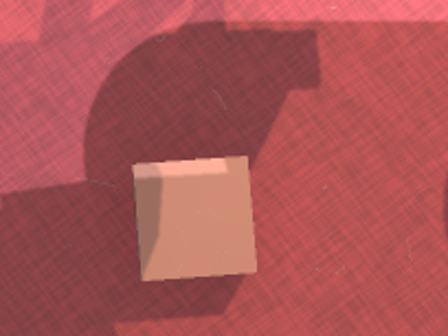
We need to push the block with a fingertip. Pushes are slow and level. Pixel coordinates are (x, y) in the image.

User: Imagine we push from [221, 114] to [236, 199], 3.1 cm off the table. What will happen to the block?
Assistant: It slides, and turns clockwise by about 25° (seen from above).
